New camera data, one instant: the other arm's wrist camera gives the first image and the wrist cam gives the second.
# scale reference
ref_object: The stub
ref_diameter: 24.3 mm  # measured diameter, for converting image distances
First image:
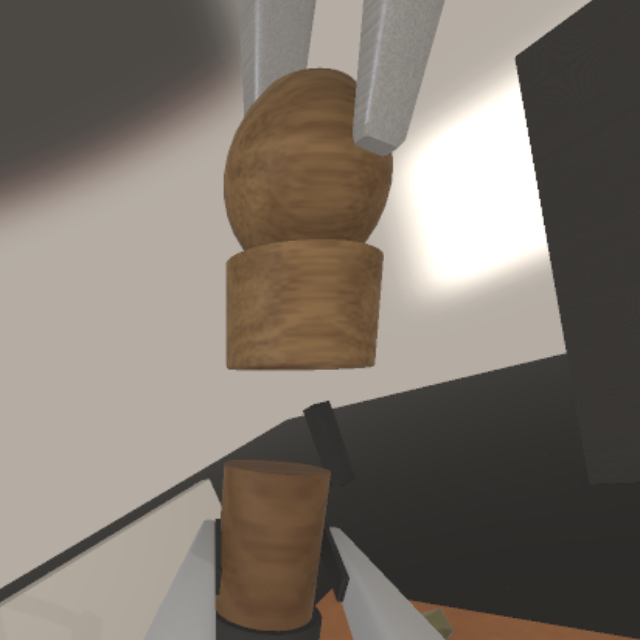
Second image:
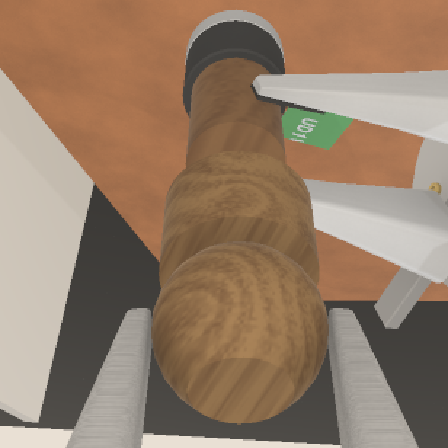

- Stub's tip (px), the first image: [277, 466]
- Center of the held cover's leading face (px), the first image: [298, 368]
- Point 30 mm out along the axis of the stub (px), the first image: [291, 327]
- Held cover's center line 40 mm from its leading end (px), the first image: [306, 153]
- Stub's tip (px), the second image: [235, 165]
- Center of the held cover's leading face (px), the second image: [238, 209]
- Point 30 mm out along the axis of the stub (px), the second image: [236, 241]
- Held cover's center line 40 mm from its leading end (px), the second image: [240, 352]
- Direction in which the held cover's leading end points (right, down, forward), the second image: [0.00, -0.65, 0.76]
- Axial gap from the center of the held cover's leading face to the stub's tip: 22.0 mm
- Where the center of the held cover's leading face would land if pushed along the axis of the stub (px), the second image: [237, 156]
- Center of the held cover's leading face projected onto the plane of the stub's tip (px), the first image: [287, 467]

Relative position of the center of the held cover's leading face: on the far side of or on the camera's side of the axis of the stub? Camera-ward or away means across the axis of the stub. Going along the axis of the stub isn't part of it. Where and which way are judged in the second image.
Camera's side

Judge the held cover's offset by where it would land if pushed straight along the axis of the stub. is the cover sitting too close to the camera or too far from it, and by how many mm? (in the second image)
too close to the camera, 2.7 mm

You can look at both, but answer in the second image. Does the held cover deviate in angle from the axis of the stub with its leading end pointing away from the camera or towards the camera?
Towards
